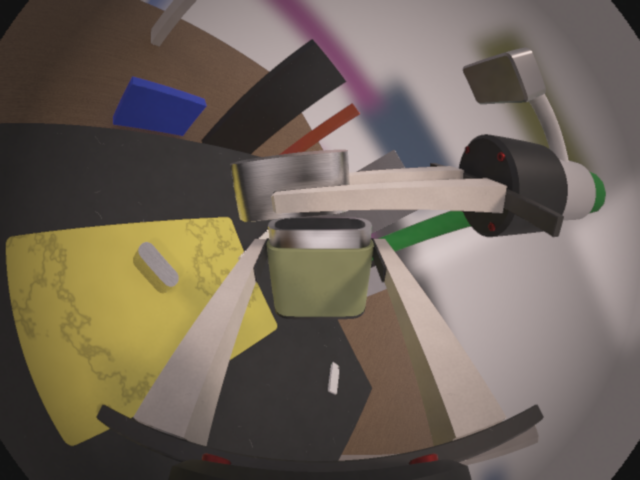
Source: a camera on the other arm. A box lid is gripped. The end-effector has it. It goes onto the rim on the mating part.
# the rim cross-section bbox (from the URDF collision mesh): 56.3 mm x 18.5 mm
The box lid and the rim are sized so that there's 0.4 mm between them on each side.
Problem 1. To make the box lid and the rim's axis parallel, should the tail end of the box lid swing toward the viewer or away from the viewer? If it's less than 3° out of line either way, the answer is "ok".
ok
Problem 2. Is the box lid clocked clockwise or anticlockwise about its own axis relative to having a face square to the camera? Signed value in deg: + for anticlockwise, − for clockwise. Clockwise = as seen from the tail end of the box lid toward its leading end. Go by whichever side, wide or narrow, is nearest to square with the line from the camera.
-8
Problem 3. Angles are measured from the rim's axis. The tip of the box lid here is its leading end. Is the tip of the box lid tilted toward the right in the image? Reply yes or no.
yes
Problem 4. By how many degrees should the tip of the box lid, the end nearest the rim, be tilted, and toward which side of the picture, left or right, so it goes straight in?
5° to the left
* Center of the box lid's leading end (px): x=294, y=211
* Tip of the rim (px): x=320, y=223
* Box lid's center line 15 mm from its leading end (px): x=290, y=183
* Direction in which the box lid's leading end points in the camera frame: [0.08, 0.90, 0.43]
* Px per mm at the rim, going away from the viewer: 0.7
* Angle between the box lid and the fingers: 90°
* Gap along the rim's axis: 7.0 mm
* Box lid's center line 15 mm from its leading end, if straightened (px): x=293, y=183
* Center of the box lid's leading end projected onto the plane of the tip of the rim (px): x=294, y=223
